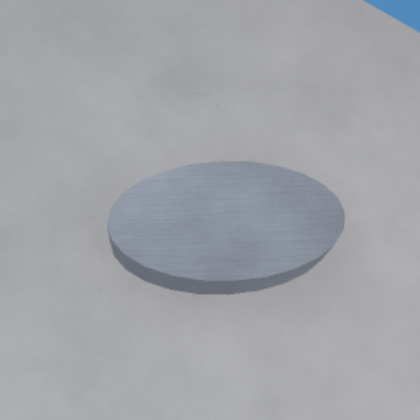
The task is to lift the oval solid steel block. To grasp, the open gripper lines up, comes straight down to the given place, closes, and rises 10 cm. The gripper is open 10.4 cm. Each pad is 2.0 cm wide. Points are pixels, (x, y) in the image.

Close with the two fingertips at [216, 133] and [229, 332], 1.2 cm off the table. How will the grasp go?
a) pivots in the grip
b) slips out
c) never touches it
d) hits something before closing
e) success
e
